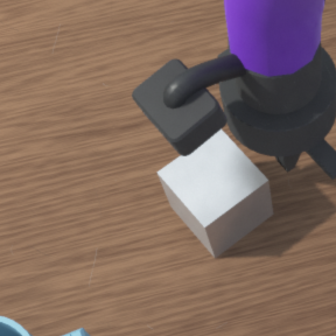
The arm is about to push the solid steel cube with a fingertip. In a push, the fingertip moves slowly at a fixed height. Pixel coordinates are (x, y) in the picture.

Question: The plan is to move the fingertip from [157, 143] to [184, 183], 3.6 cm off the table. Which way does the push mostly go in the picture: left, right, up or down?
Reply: down

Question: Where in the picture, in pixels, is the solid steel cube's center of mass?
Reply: [217, 194]

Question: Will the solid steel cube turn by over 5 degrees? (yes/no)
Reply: yes
